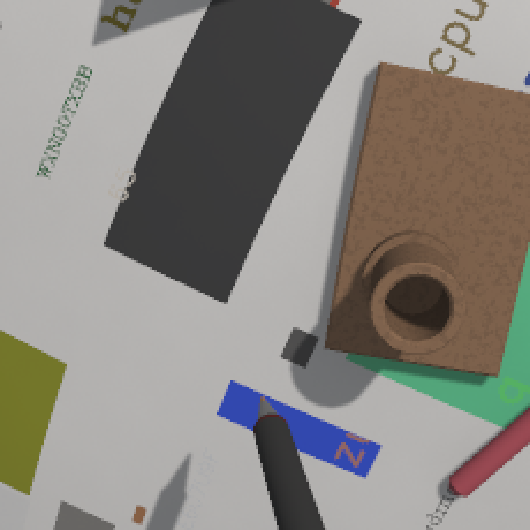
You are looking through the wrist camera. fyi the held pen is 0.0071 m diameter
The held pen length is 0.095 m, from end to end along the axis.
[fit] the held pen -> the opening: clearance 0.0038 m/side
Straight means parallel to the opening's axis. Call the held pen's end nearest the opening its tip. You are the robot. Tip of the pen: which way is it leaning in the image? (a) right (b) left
b

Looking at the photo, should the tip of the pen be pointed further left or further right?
It should be pointed further right.

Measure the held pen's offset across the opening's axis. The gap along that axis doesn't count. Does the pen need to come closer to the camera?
Yes.

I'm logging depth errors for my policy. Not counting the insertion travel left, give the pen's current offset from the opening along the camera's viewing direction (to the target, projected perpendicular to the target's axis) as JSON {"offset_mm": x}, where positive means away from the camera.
{"offset_mm": 21.0}

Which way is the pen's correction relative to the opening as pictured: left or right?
Right

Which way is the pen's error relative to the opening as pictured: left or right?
Left

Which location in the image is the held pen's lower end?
(262, 398)

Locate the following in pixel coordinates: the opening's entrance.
(417, 309)

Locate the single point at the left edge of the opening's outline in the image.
(384, 305)

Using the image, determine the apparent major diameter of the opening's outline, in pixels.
67 px

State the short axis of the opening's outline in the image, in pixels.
64 px

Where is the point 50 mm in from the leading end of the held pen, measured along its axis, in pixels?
(298, 520)

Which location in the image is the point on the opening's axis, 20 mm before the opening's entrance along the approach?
(422, 337)

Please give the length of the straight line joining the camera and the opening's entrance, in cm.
17.6 cm

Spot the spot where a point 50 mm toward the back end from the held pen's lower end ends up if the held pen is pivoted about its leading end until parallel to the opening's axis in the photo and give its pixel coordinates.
(224, 516)

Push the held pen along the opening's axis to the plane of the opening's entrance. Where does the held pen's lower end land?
(267, 382)
